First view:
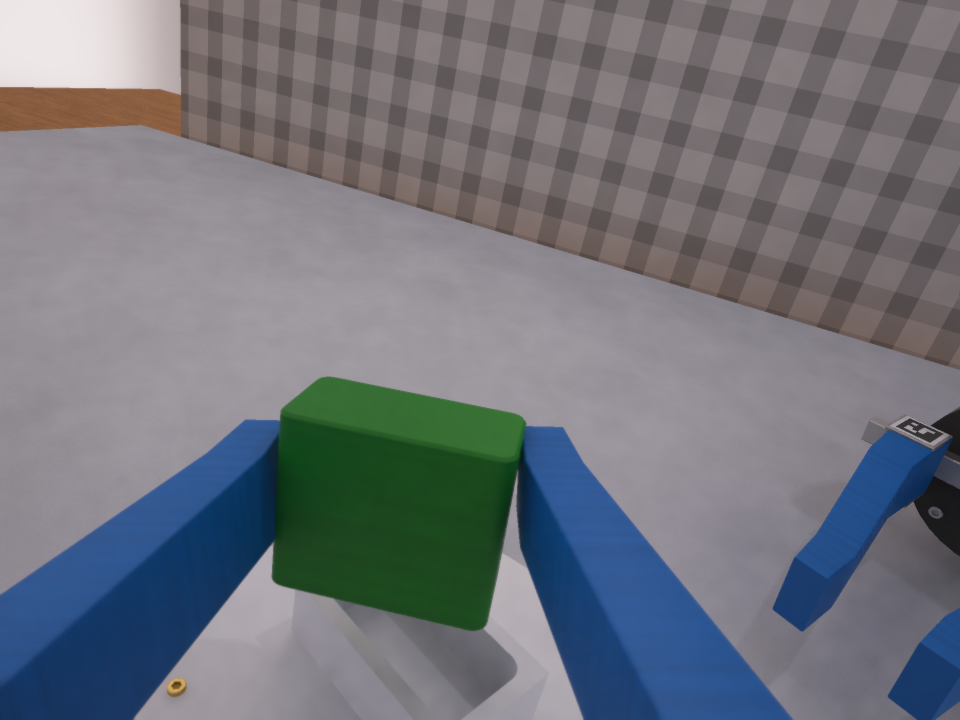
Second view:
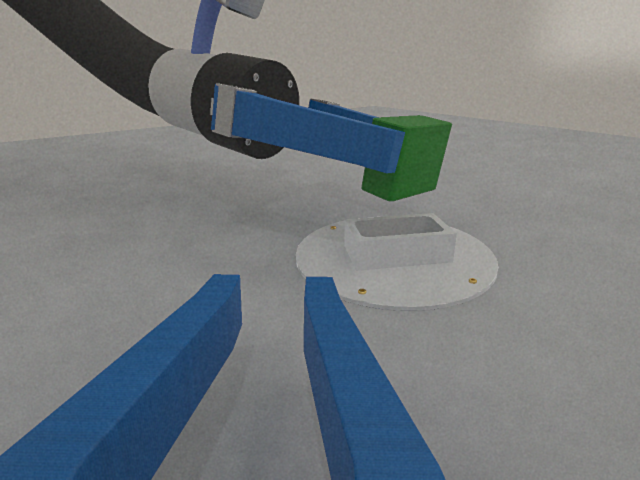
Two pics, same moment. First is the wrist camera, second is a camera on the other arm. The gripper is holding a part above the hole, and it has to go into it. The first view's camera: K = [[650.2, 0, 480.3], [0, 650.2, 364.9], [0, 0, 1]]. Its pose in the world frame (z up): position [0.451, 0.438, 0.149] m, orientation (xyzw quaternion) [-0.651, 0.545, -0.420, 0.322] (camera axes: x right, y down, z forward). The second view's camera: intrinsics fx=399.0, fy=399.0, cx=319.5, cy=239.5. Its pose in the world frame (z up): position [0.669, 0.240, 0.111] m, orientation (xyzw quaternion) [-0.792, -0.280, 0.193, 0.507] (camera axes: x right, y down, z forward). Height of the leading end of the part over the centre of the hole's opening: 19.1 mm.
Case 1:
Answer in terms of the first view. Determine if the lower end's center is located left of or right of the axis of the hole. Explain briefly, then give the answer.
Lower end at [389, 576], hole at [418, 624]
Gap along the axis ≈ 19.1 mm
Pushed straight in, it lands at [378, 635]
Its miss has a component of 37.5 px left
Scale that way ≈ 4.19 px/mm
Offset = 37.5 / 4.19 = 8.9 mm
Final answer: Left

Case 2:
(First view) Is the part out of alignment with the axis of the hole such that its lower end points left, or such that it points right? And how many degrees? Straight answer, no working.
Right, 3°

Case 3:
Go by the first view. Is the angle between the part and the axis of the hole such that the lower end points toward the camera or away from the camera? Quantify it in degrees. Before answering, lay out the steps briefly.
If it were straight, the part would be seen about 45° from end-on
It's seen about 52° from end-on
Its upper end leans 52 - 45 = 7° away from the camera, so its lower end points toward the camera
Final answer: Toward, 7°

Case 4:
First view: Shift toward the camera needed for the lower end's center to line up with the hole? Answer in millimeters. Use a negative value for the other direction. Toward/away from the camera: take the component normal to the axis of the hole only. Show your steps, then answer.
The first view: lower end at [389, 576], hole at [418, 624]
The second view: lower end at [399, 189], hole at [397, 226]
Let g be the gap along the axis, d the offset away from the first view's camera, and s the offset to the right in the first view
s ≈ -9.0 mm
In the first view it looks 8.4 mm out along the axis: 0.66 g + 0.75 d + 0.03 s = 8.4
In the second view it looks 21.6 mm out along the axis: 0.93 g - 0.18 d - 0.33 s = 21.6
Solving: g = 19.0 mm, d = -5.2 mm
Final answer: -5.2

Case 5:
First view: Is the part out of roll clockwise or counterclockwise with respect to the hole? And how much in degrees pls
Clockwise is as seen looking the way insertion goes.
Counterclockwise, 35°

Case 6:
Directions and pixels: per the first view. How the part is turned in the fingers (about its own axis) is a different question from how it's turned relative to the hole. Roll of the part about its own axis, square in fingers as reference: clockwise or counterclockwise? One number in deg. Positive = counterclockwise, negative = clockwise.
-9

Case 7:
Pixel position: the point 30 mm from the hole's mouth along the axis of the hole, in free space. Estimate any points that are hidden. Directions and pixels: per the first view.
[439, 530]

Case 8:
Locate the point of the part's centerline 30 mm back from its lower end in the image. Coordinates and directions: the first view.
[404, 456]

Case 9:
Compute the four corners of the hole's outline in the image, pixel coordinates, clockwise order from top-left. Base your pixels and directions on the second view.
[352, 221], [429, 215], [446, 231], [362, 237]

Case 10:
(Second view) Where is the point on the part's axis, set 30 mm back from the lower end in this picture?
[410, 138]

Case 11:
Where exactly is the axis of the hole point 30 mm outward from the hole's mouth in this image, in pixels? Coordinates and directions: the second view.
[401, 175]

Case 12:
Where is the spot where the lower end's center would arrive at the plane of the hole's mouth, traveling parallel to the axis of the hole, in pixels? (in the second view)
[397, 219]
